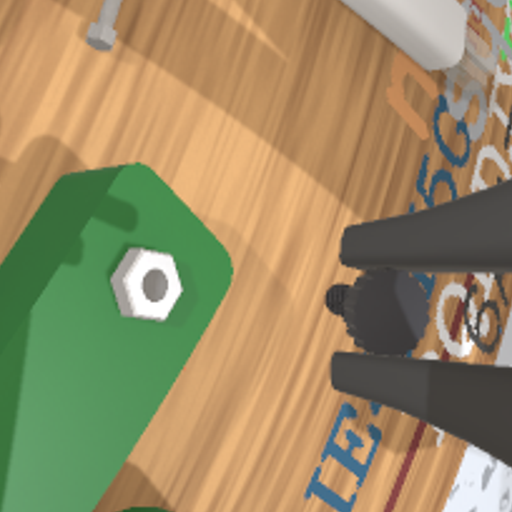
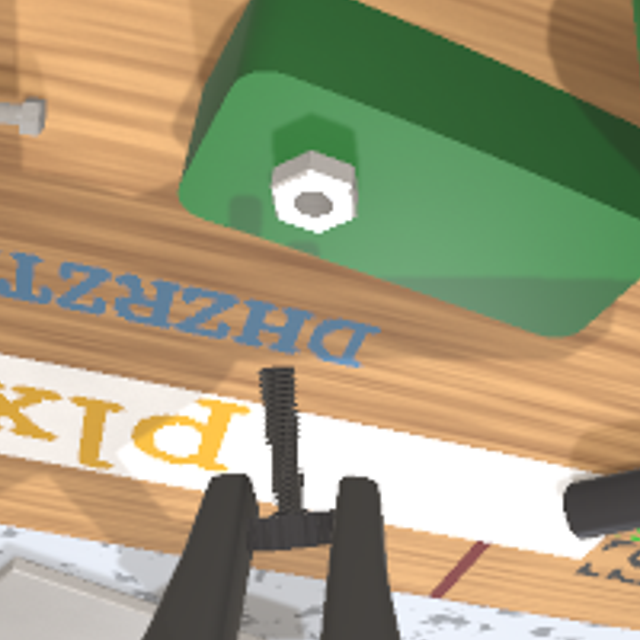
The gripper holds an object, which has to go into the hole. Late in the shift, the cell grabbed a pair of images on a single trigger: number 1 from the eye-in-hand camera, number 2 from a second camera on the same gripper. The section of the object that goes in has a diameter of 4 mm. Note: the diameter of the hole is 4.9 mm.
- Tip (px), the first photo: [338, 299]
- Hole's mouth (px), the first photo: [155, 285]
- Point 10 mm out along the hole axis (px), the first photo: [198, 287]
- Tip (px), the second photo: [276, 368]
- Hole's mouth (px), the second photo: [313, 204]
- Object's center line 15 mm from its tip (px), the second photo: [290, 515]
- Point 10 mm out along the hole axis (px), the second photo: [305, 267]
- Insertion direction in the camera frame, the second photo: [0.00, -0.90, 0.44]
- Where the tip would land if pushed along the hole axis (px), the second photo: [305, 161]
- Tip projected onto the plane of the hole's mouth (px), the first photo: [193, 290]
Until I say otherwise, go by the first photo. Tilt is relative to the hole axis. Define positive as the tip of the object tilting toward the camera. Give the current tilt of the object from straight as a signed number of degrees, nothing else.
-30
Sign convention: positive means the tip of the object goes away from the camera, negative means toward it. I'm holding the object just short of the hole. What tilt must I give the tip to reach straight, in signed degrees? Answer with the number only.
-30
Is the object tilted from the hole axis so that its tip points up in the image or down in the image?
Up
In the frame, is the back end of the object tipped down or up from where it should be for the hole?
down
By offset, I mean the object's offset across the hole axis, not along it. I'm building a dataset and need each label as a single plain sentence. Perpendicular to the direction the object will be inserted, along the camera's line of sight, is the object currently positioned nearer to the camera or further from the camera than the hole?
It is positioned further from the camera.
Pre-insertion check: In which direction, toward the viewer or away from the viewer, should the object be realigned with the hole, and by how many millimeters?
Toward the viewer, 7 mm
